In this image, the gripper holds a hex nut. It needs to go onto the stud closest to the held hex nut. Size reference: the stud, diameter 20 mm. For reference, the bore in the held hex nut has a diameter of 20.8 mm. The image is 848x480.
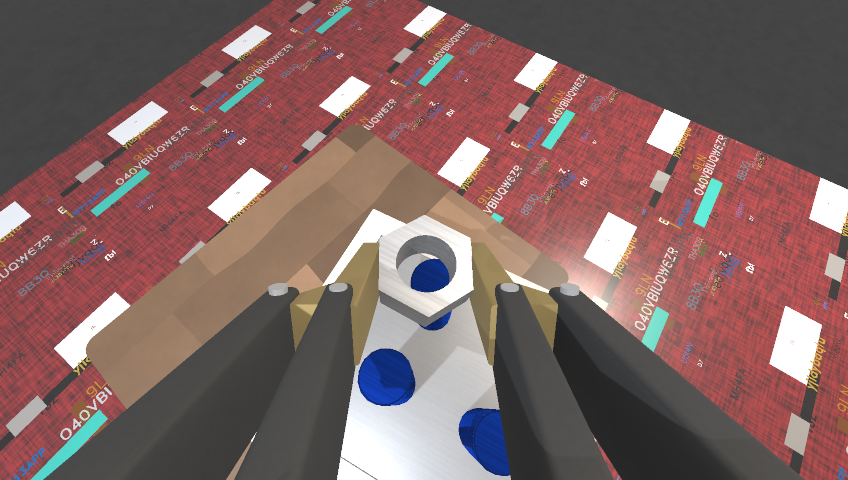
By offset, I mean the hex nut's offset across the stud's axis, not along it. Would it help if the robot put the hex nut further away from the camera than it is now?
Yes

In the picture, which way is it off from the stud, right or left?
left

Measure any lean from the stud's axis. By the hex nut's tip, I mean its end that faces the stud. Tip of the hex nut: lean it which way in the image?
Right
